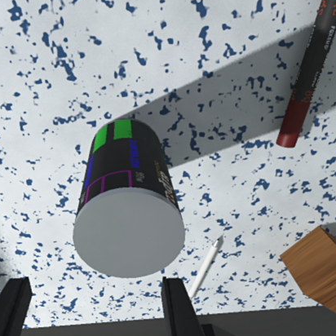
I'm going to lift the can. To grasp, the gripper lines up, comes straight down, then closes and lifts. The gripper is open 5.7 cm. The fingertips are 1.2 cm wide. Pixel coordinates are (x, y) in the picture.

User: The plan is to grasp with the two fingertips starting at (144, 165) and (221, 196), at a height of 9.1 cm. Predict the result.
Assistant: A finger hits the can on the way in.
